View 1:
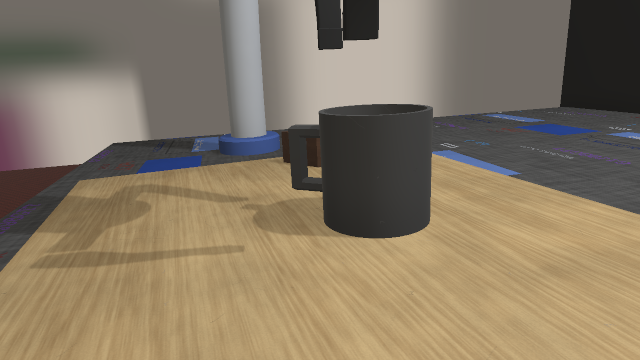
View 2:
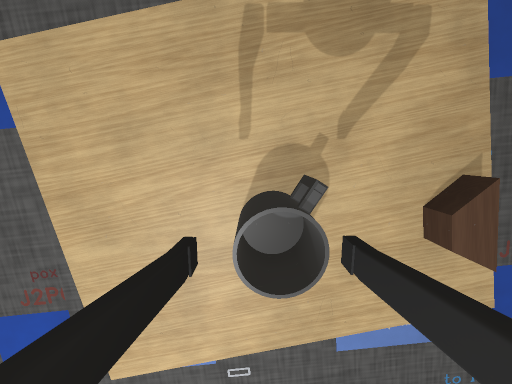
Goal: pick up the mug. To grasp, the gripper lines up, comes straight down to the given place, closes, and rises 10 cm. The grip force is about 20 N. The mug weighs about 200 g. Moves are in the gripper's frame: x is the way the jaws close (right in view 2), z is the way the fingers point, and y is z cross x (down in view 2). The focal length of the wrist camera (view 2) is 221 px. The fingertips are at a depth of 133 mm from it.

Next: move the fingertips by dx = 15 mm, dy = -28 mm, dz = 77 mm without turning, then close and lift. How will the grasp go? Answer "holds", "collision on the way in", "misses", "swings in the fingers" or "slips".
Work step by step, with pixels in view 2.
Open fingertips: [232, 186] and [326, 185]
Their height above the table: 47 mm
Way in: clear.
The fingers overlap it by 22 mm from their tips.
Width at the pads: 15 mm
Once gripped, the pads press on it head-on.
Weight: about 200 g
Center of mass: [278, 229], 55 mm horizontally from the middle of where it's gripped
The pads can hold that.
Answer: holds
